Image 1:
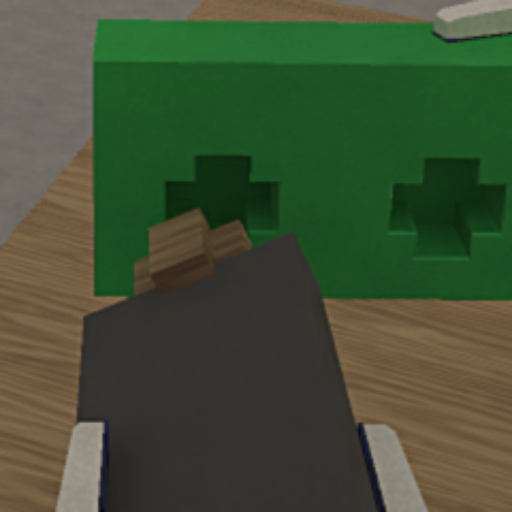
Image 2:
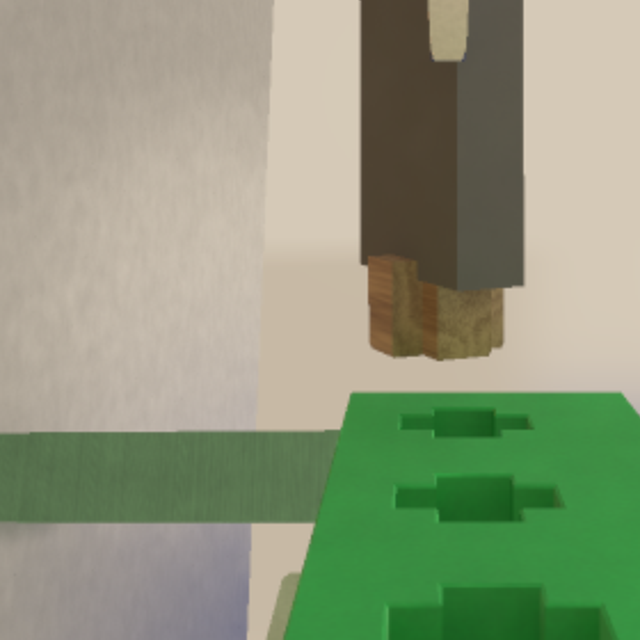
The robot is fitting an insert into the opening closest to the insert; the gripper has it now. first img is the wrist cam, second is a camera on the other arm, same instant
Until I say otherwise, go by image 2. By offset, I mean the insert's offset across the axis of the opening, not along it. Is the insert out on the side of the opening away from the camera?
Yes

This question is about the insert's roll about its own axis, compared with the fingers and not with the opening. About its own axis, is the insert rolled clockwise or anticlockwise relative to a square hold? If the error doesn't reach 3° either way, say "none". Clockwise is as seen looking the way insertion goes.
Anticlockwise

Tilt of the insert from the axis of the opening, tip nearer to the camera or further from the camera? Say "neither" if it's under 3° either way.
neither

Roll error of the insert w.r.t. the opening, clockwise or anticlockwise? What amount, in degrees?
25° anticlockwise

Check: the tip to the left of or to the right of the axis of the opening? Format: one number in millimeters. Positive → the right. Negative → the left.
-4.5

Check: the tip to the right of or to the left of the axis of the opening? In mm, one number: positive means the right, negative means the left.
-4.5

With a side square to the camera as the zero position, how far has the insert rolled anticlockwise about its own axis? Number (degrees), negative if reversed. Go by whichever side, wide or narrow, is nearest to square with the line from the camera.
+26

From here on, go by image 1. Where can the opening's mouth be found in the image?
(221, 207)

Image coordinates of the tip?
(197, 260)

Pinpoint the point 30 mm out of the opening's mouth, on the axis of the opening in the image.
(231, 305)

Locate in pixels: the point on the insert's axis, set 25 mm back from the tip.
(205, 352)

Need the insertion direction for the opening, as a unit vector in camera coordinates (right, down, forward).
[0.00, -0.34, 0.94]

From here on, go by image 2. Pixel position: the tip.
(436, 348)

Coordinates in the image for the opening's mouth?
(465, 421)

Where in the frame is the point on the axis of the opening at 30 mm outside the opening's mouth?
(464, 229)

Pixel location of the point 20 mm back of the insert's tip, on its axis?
(436, 223)

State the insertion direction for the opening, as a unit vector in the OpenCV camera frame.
[0.00, 1.00, -0.04]

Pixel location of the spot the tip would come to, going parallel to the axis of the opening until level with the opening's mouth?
(436, 414)

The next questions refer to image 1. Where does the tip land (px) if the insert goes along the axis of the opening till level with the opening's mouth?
(195, 228)
